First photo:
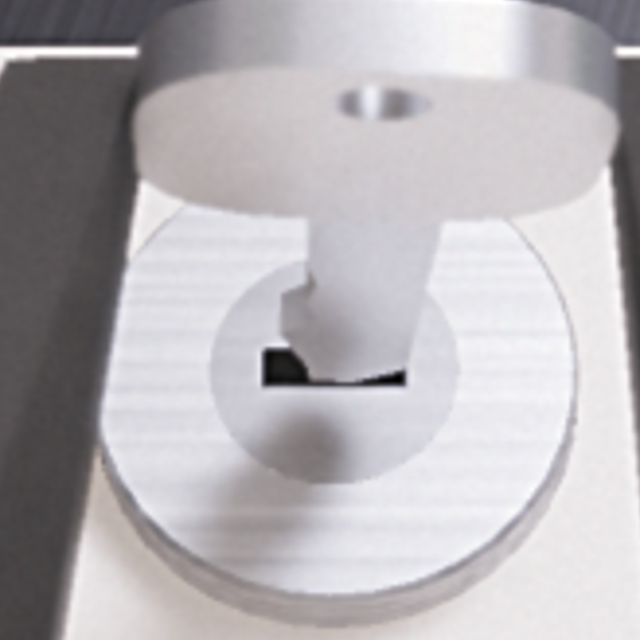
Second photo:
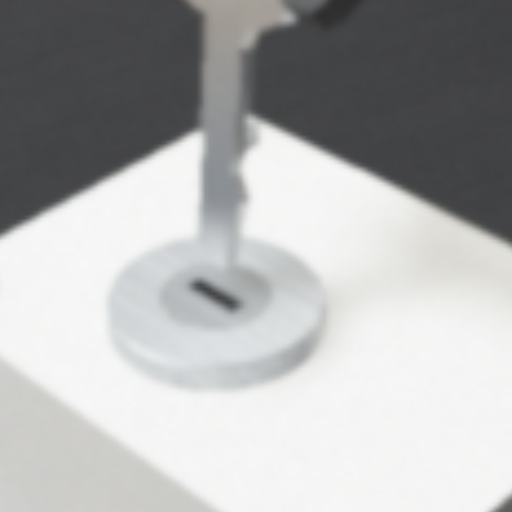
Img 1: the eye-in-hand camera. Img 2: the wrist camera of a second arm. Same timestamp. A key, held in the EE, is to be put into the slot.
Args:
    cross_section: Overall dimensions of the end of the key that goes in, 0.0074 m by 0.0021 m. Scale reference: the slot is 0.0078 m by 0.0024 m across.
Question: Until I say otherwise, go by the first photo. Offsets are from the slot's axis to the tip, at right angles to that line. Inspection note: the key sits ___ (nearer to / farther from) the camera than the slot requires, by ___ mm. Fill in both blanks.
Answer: Nearer to, 1.4 mm
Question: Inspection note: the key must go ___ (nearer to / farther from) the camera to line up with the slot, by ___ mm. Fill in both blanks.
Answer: Farther from, 1.4 mm
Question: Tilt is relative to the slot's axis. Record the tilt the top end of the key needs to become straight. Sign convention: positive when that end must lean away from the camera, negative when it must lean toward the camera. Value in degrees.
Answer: 10°
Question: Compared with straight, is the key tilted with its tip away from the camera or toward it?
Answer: It's tilted with its tip away from the camera.
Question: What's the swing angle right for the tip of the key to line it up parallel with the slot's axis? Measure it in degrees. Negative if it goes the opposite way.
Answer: 3
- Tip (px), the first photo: (332,361)
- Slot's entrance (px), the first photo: (334,367)
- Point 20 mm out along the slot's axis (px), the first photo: (322,193)
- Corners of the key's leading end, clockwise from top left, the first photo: (311,341), (354,342), (353,381), (310,380)
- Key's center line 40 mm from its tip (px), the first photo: (374,111)
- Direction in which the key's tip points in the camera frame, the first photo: [-0.07, 0.34, 0.94]
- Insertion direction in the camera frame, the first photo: [0.00, 0.50, 0.86]
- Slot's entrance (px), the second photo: (215,295)
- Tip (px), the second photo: (223,264)
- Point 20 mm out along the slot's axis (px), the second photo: (211,151)
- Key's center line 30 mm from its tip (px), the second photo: (237,18)
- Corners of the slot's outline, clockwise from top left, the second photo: (185,286), (200,277), (246,304), (231,314)
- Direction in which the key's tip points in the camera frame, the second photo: [-0.04, 0.91, 0.41]
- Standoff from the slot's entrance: 3.8 mm
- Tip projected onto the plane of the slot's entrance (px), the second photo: (224,290)
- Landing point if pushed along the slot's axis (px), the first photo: (334,391)
